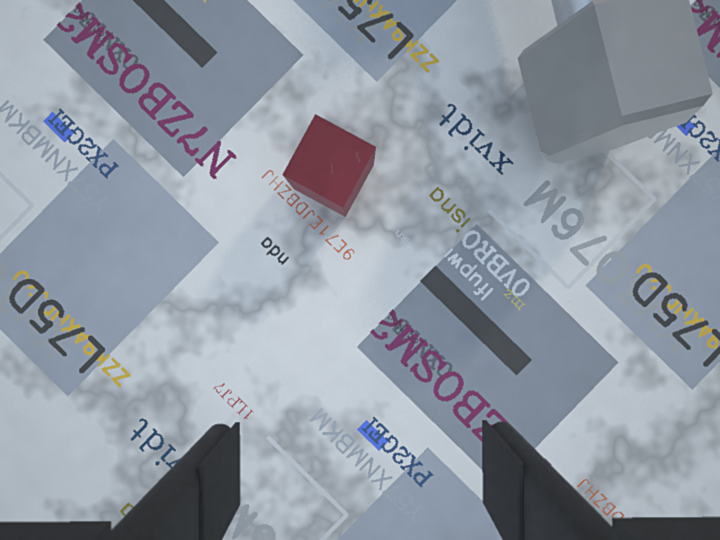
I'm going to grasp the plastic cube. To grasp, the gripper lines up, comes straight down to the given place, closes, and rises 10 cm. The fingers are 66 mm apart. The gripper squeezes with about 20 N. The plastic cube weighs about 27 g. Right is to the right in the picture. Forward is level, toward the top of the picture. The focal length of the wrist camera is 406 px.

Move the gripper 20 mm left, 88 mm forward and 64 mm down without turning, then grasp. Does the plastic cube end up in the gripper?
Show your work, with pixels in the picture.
Open fingertips: (238, 189) and (390, 188)
Their height above the table: 38 mm
Way in: clear.
Between the pads: nothing. They close 7 mm short of it.
Answer: No

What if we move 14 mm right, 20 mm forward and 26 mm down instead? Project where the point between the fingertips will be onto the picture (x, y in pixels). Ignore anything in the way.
(403, 365)

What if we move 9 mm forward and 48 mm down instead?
(360, 381)
